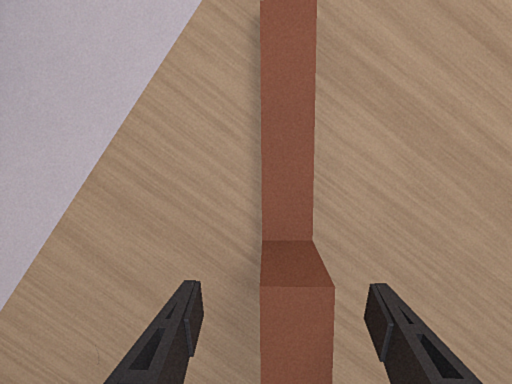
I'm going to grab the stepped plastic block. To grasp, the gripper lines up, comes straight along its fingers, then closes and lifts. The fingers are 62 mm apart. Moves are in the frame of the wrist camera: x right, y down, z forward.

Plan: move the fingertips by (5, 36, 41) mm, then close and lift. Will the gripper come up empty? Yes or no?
No
